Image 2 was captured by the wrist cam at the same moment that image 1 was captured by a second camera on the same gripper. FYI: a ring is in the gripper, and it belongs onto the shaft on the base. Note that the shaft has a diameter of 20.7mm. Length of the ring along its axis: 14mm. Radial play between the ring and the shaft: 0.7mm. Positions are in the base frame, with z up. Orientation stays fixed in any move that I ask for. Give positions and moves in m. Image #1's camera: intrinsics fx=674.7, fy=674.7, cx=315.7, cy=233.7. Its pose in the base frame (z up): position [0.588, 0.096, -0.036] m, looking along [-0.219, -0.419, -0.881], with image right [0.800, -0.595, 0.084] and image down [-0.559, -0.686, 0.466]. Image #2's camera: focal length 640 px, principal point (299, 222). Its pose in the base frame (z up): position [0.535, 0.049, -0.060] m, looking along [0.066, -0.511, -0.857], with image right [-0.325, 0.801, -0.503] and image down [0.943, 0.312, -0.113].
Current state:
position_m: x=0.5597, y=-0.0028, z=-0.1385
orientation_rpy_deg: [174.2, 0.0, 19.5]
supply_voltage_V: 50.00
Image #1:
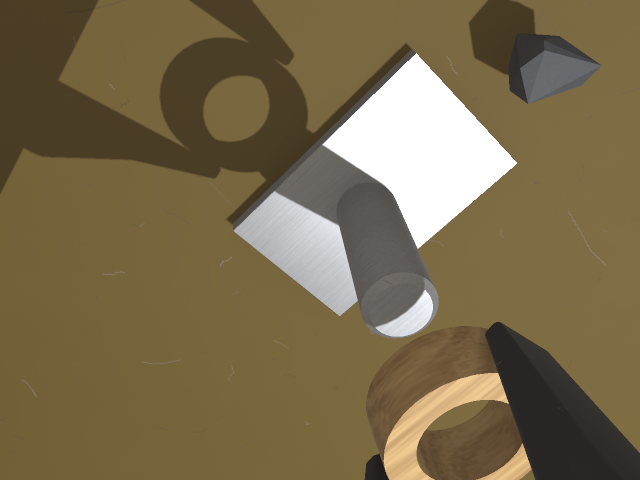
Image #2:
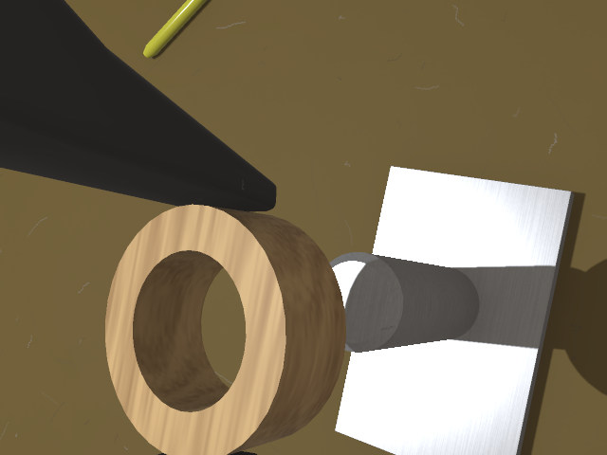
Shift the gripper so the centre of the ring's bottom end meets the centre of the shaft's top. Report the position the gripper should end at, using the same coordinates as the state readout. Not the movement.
x=0.5559, y=-0.0038, z=-0.1737
